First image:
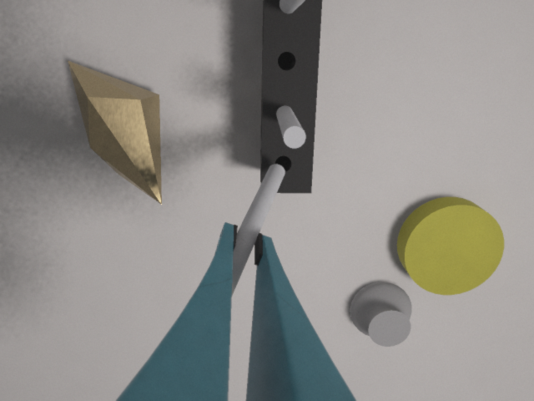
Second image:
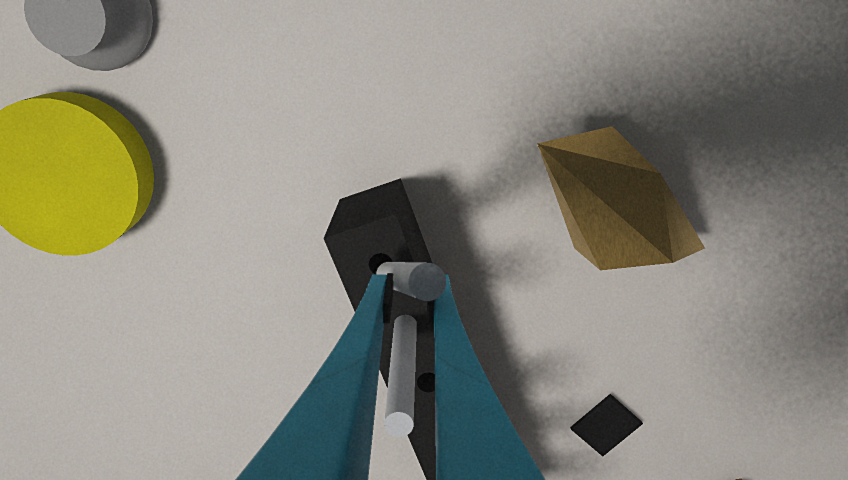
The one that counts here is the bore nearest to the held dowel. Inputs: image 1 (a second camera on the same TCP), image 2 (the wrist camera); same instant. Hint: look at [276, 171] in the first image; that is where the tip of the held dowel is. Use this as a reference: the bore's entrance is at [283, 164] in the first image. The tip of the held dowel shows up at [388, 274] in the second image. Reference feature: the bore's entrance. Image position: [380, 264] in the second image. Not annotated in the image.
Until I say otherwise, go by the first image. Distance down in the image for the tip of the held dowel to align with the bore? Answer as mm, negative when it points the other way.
0
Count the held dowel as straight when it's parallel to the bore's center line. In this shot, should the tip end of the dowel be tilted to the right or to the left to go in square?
It should be tilted to the left.
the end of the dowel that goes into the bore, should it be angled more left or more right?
left
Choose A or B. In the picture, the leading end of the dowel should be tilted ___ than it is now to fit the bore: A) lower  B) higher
A
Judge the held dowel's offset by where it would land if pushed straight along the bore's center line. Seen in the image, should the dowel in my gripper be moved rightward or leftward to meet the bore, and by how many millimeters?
Rightward, 3 mm
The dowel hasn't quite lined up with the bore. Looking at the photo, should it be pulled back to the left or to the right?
It should be pulled back to the right.
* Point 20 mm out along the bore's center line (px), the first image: [285, 176]
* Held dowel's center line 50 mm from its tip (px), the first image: [241, 248]
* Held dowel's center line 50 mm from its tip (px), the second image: [412, 278]
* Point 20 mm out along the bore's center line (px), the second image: [376, 291]
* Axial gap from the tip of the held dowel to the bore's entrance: 11 mm
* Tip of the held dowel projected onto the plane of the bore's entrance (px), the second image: [390, 259]
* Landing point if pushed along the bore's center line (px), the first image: [275, 164]
